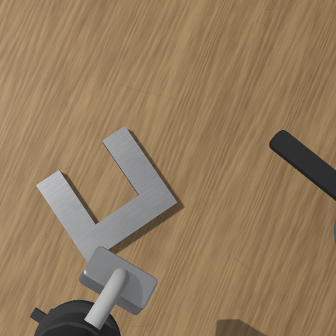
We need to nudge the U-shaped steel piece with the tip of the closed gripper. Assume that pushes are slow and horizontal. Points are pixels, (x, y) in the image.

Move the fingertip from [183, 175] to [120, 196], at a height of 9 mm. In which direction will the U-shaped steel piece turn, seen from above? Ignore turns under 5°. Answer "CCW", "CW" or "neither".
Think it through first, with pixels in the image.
In the image, it goes mostly left.
The center of mass is at [110, 200].
The push's line passes through the center of mass.
Pushing left, through the center of mass, slides it with almost no turn.
Answer: neither
